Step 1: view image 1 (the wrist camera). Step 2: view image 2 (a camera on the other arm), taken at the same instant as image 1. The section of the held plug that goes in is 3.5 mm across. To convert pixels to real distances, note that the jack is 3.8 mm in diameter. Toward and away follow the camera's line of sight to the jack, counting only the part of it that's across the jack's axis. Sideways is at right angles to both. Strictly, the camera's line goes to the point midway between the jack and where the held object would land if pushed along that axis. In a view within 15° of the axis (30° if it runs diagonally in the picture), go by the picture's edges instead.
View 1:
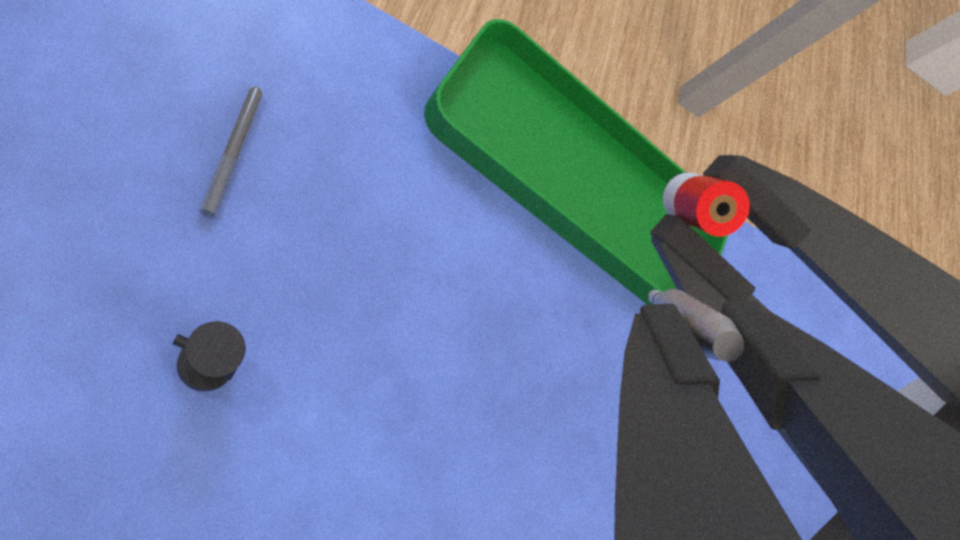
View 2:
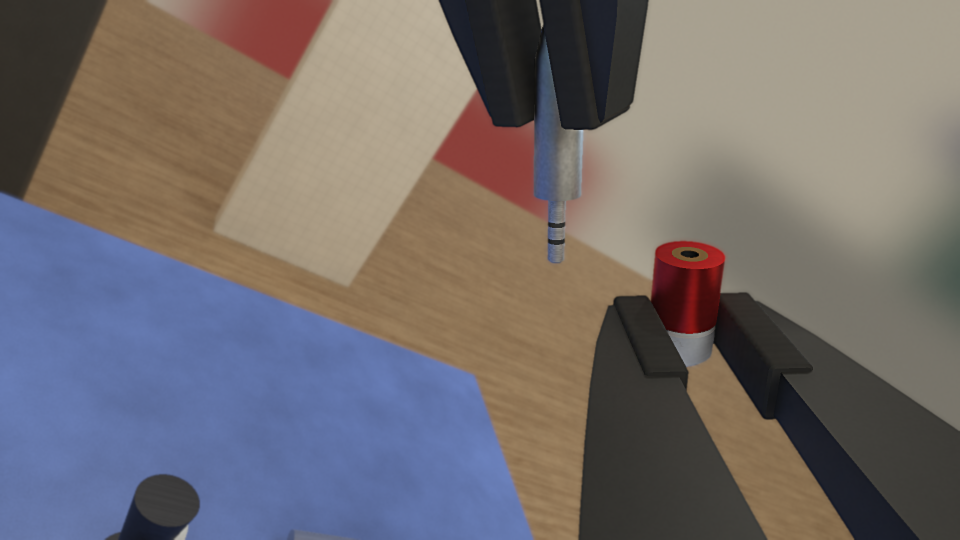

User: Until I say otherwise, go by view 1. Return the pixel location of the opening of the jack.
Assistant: (723, 209)

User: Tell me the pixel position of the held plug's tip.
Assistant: (654, 296)

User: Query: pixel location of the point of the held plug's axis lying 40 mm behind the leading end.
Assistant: (714, 337)

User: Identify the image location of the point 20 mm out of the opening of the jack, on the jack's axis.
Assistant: (763, 222)

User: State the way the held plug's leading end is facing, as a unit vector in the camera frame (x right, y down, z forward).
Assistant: [-0.06, -0.18, 0.98]

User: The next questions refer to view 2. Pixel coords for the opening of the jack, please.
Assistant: (689, 254)

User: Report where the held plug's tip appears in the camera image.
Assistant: (555, 261)

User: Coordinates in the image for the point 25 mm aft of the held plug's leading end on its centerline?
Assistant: (558, 139)

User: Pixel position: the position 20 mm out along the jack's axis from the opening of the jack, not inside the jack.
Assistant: (700, 160)

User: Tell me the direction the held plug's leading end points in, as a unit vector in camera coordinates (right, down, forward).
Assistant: [0.02, 0.93, 0.36]

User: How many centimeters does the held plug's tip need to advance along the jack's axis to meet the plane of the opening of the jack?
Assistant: 0.02 cm

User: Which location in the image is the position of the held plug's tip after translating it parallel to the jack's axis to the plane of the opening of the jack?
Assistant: (555, 262)

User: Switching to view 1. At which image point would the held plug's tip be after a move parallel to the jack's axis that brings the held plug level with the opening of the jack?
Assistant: (653, 295)

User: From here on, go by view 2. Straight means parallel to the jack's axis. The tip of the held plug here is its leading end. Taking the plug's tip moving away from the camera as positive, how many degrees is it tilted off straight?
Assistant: -5°

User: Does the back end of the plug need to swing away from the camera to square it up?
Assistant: No

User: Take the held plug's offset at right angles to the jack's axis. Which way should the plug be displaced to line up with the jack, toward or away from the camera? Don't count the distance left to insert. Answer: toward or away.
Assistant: away

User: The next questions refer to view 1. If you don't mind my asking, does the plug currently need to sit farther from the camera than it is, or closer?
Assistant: farther

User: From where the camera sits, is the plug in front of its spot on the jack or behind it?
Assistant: in front
